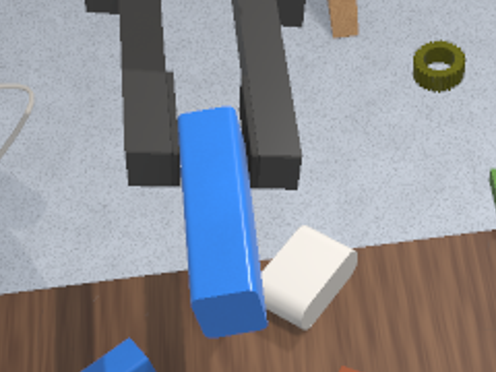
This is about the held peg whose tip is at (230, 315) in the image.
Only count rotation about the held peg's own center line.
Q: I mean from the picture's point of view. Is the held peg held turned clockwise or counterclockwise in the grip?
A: Counterclockwise
